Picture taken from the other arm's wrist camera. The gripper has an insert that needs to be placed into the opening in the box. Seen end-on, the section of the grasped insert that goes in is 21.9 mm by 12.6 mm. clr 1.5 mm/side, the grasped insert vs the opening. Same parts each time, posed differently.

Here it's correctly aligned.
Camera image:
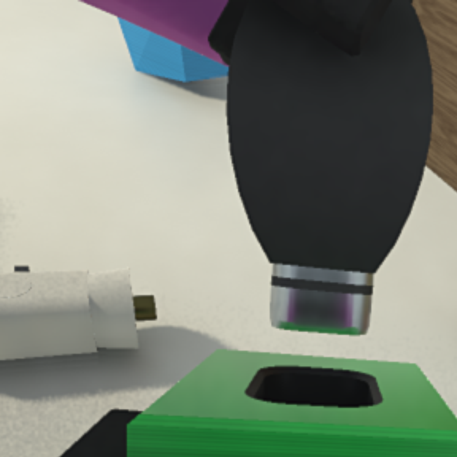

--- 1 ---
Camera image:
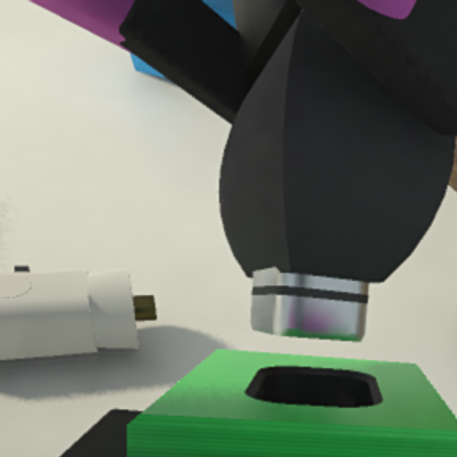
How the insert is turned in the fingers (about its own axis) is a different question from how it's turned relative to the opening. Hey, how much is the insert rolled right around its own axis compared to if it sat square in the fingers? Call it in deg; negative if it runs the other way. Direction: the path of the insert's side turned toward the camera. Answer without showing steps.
-14
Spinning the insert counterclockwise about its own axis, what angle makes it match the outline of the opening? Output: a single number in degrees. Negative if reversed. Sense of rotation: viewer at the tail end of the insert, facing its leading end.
-17
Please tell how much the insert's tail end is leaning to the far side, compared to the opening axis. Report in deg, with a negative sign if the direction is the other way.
6
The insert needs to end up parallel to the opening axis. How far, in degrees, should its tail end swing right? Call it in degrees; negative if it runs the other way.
0
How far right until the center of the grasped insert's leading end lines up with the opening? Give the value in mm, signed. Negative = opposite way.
2
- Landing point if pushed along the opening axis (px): (301, 378)

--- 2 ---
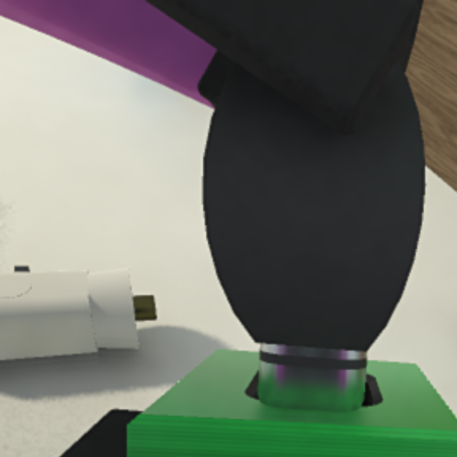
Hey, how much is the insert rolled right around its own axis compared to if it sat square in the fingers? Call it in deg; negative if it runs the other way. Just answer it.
-2
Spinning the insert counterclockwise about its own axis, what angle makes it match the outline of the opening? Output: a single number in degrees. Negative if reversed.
2
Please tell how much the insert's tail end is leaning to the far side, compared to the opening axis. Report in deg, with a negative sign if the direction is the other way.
0
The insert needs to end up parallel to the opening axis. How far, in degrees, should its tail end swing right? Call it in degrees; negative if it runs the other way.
0
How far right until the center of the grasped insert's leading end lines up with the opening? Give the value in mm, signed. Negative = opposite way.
0
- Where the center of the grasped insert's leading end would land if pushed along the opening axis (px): (314, 392)

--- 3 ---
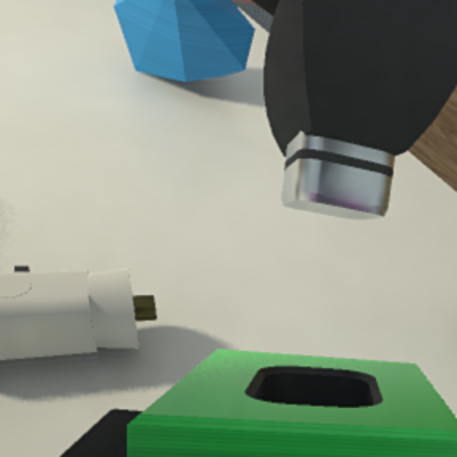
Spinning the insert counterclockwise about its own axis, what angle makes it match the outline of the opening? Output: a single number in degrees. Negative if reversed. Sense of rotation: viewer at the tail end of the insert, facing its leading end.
-11
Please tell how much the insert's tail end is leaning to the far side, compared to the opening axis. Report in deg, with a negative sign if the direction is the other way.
1
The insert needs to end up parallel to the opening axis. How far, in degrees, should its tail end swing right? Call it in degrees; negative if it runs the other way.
-3
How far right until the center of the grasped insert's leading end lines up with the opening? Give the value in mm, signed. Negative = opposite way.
0
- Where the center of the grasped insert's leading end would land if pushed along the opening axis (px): (319, 375)

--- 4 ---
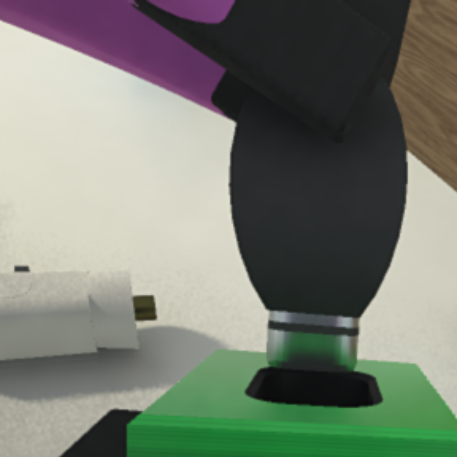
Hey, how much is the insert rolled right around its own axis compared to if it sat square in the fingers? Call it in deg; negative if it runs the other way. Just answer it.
0
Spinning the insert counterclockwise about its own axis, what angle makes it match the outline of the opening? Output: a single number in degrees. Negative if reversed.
0
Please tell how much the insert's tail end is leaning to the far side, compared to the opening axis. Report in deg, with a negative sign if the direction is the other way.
2
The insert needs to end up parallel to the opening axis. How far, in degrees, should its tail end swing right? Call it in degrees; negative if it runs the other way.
0
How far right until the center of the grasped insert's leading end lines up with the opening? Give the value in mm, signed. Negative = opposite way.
1
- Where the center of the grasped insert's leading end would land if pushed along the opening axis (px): (312, 372)

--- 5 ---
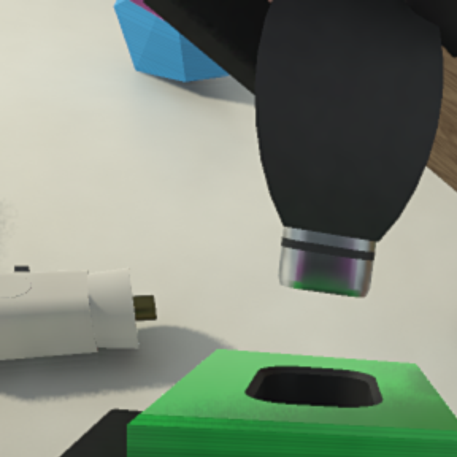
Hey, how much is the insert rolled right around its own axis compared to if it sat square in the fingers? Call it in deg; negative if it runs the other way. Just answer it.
-29
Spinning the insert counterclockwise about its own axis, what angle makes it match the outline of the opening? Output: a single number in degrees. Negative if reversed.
-2
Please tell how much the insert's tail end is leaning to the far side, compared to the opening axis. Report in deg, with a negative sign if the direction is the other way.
-4
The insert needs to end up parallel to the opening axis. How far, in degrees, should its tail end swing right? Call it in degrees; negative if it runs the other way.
-3
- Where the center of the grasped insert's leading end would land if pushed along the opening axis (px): (317, 373)

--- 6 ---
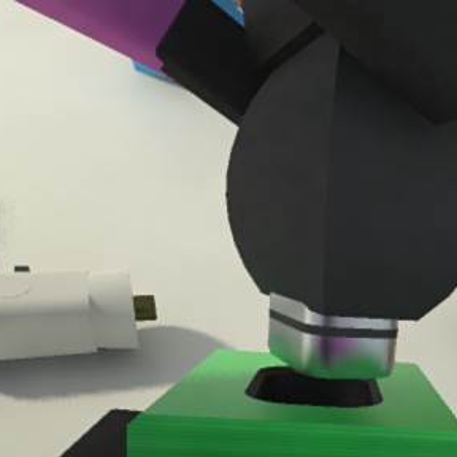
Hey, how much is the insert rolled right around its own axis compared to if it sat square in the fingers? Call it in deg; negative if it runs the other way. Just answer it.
0
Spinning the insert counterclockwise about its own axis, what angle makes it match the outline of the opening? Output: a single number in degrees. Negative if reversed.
-20
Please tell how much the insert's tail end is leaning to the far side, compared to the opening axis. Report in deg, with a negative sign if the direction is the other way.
0
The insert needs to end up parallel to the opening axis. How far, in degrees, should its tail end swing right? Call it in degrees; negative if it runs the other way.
0
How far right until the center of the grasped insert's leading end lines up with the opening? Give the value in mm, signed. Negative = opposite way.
-1
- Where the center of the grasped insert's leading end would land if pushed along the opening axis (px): (325, 387)

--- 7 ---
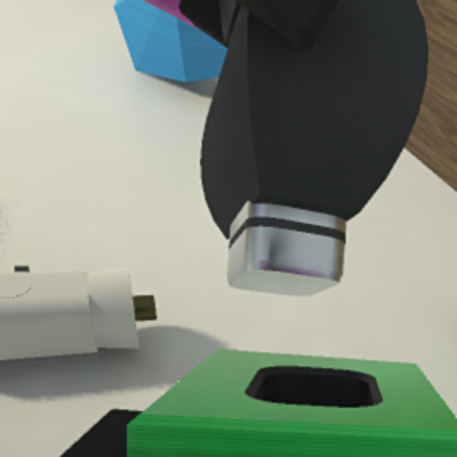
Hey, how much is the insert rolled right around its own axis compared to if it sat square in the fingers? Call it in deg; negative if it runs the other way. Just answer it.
13
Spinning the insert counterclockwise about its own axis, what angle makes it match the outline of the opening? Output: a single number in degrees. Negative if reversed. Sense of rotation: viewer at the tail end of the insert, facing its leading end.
-15
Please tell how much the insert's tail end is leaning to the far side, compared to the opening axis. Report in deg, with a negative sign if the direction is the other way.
11
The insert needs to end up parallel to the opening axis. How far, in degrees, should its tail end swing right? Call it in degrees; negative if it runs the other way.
-1
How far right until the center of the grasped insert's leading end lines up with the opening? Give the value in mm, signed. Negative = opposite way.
6
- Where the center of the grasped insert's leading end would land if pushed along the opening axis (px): (276, 379)
